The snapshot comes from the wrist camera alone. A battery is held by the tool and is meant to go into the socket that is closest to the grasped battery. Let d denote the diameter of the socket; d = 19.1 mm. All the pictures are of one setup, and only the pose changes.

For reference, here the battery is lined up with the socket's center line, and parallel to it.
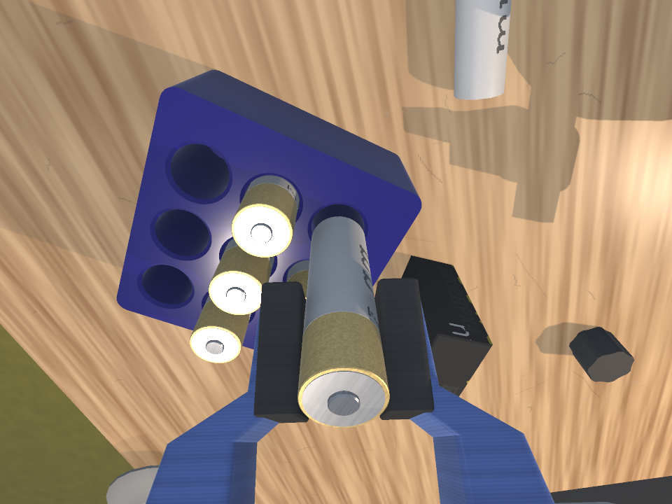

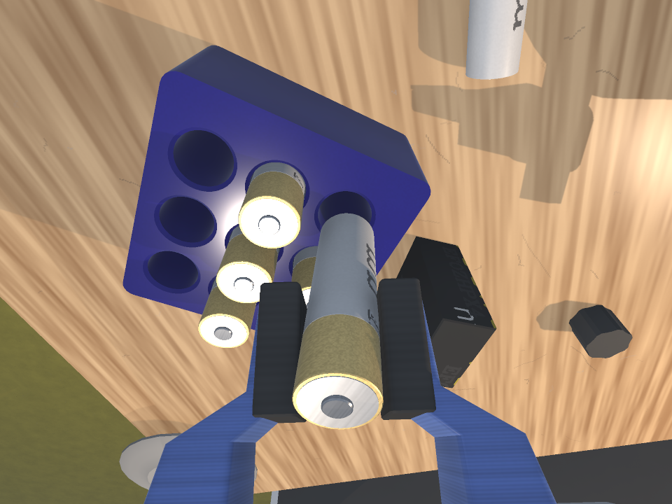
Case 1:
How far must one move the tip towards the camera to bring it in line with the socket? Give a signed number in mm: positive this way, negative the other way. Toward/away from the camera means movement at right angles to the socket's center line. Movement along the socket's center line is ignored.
2.8

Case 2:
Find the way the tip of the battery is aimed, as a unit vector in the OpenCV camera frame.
[0.05, -0.55, 0.84]

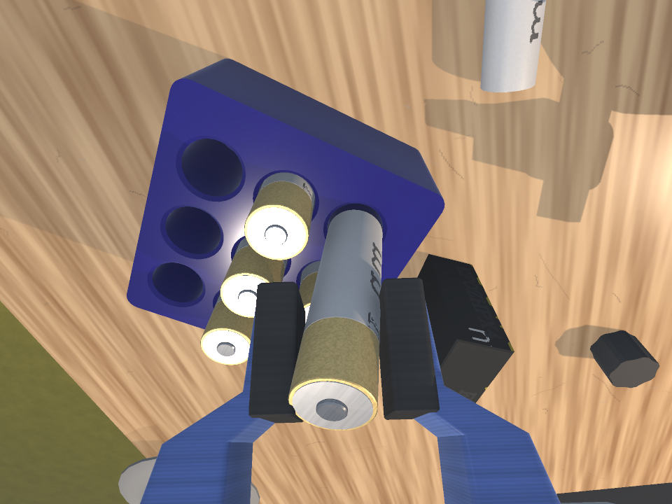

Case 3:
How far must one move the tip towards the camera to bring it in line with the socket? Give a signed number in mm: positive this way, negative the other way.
0.0

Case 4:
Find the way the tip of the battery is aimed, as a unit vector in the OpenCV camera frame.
[0.11, -0.58, 0.81]

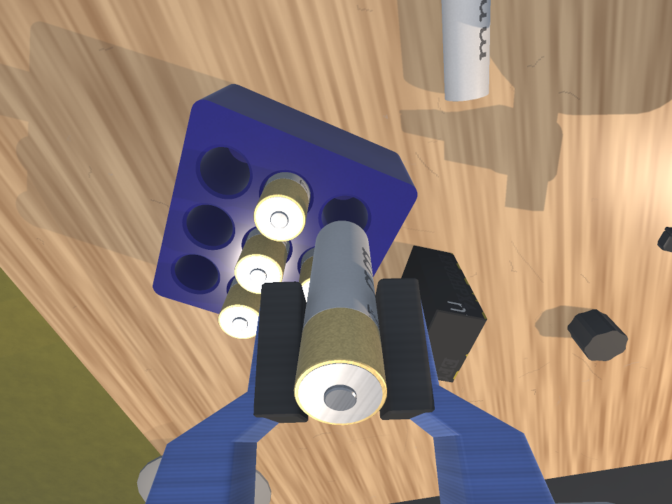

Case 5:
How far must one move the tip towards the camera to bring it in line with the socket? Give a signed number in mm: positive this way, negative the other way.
-2.9

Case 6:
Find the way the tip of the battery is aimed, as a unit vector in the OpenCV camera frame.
[0.02, -0.47, 0.88]

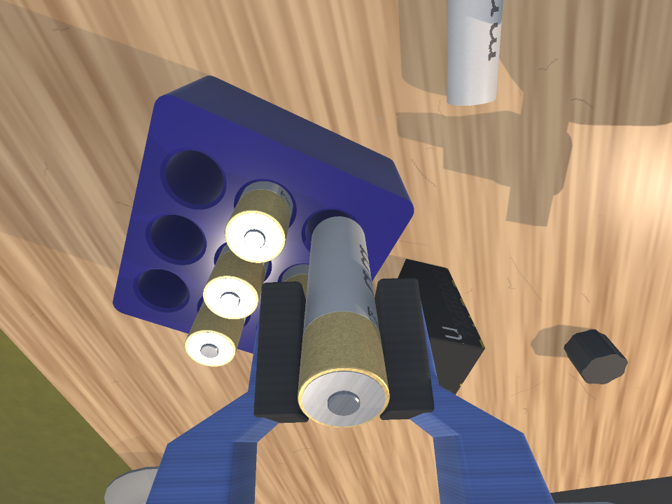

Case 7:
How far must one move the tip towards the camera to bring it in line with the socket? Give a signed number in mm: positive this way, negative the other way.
-2.2

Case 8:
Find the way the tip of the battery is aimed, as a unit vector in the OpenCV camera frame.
[-0.01, -0.51, 0.86]

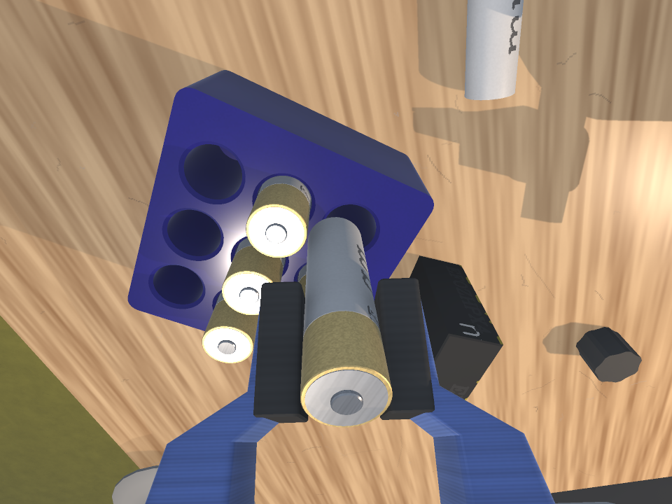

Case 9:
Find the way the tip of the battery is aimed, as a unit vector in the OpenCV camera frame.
[-0.04, -0.51, 0.86]

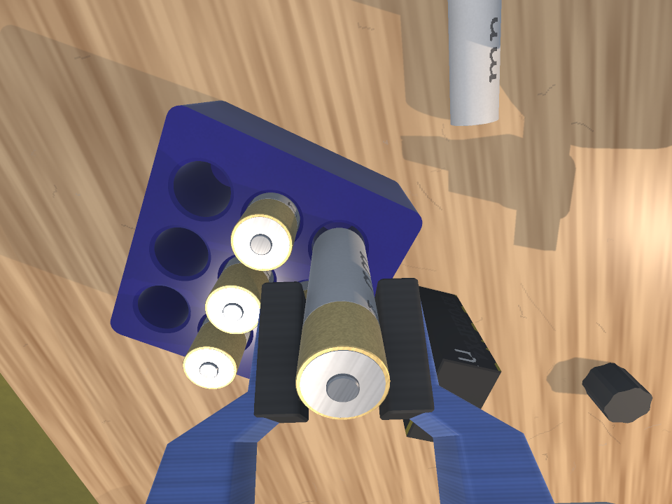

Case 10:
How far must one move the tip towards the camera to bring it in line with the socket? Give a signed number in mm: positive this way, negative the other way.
-0.1

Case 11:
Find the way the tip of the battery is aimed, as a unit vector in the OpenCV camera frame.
[0.00, -0.39, 0.92]

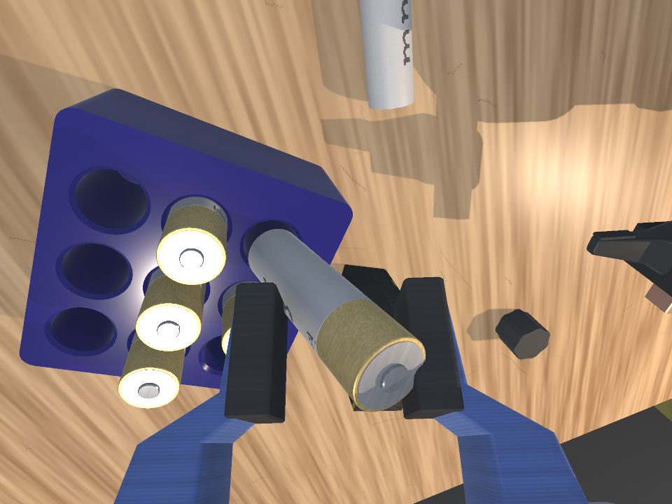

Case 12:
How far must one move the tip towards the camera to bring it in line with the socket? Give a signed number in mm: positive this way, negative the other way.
0.0

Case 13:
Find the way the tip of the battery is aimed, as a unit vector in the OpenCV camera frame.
[-0.49, -0.38, 0.78]
